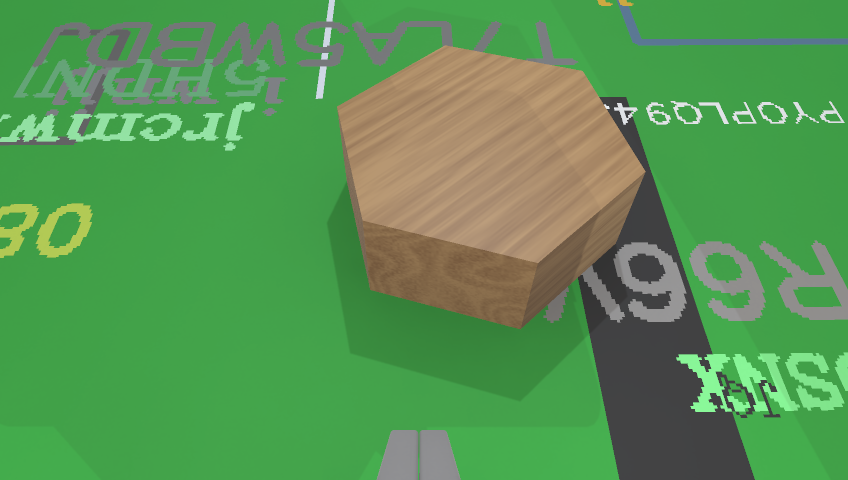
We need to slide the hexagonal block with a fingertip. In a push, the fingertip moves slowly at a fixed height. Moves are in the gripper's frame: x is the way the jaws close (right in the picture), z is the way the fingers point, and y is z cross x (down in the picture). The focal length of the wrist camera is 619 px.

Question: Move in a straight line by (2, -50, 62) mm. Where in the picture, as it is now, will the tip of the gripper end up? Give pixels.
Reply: (427, 164)

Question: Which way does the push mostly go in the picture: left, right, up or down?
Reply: up

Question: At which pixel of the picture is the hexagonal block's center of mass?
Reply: (480, 176)

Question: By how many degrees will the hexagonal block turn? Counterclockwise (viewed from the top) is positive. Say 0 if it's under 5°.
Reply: -25
